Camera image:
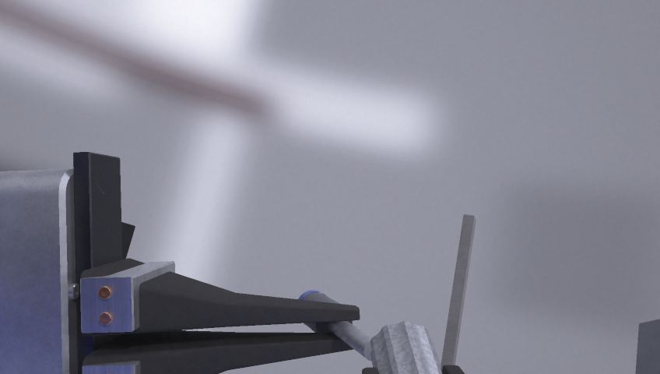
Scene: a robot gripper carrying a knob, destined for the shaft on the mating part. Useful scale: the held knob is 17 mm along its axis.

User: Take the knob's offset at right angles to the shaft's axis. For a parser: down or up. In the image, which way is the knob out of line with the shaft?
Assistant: up
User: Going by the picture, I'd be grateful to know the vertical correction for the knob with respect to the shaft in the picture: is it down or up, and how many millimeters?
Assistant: Down, 6.7 mm
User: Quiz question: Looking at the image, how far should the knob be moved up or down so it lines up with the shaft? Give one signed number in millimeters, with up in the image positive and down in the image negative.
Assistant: -6.7 mm
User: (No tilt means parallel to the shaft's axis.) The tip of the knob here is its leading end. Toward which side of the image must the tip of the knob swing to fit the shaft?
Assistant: Left
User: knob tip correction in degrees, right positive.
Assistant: -12
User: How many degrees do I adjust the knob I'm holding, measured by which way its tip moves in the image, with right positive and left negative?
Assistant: -12°
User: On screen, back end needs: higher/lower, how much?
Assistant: Higher, 30°
